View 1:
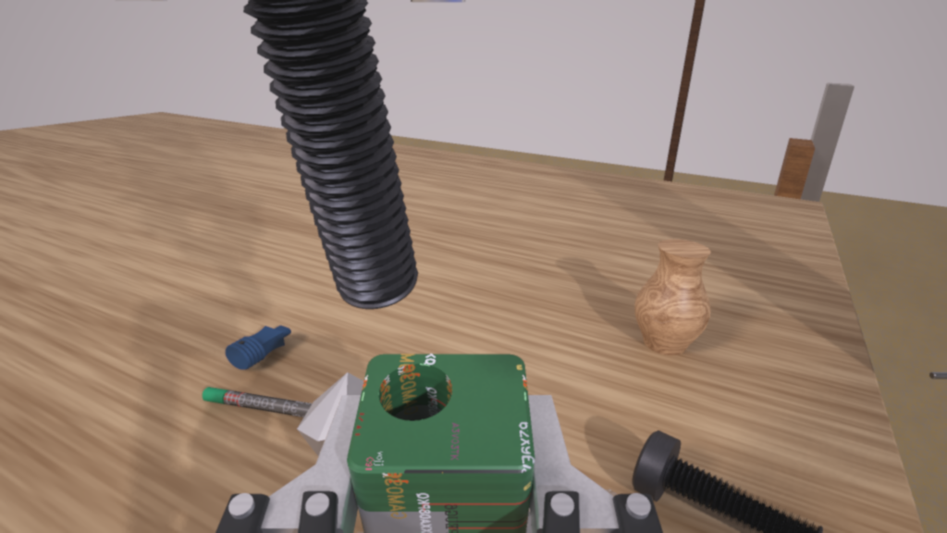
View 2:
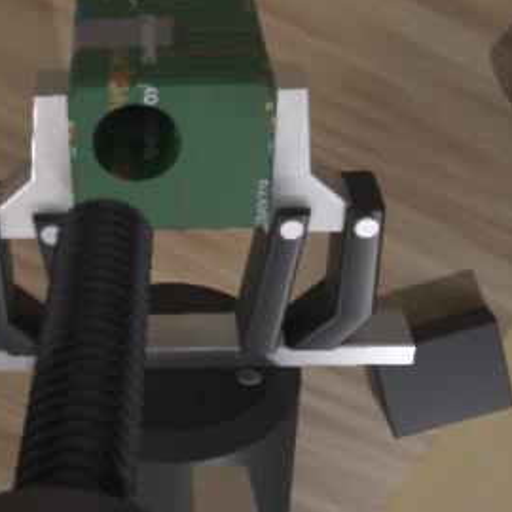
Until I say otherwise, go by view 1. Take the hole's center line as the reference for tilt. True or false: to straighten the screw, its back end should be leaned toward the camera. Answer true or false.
false
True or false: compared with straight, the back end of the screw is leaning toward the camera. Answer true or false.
true
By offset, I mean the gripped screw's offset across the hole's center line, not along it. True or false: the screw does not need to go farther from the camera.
True
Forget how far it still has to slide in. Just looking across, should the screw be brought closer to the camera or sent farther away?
closer
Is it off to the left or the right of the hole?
left
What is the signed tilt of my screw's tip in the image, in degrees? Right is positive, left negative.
5°
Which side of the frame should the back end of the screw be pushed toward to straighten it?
Right
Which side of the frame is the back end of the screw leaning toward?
Left
